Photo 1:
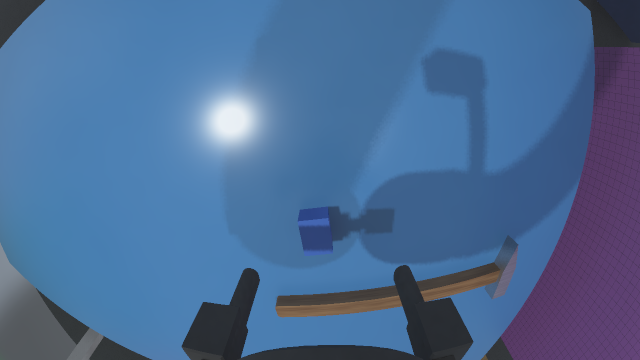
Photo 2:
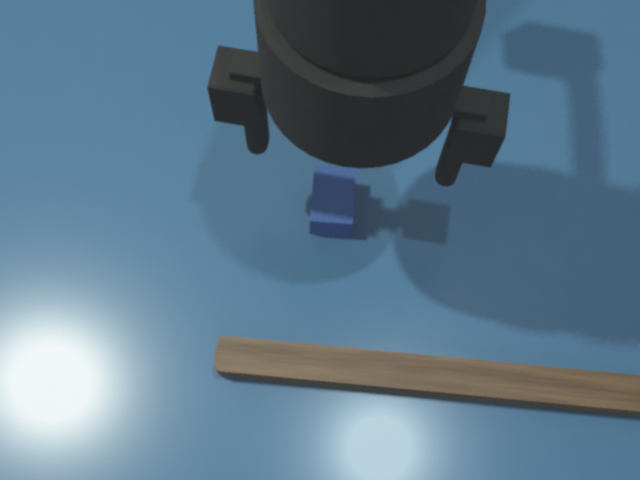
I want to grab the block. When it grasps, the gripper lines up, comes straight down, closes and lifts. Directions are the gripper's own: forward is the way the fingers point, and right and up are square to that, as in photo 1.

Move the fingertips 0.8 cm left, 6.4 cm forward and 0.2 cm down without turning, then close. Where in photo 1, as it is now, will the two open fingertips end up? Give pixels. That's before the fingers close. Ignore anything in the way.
(267, 228) and (365, 226)

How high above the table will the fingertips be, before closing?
0.3 cm

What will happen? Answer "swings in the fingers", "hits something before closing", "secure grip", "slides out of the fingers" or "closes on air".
secure grip

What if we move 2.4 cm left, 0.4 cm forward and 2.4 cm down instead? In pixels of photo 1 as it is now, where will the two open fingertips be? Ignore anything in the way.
(234, 295) and (353, 298)

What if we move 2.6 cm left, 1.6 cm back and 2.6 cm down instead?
(224, 317) and (352, 322)
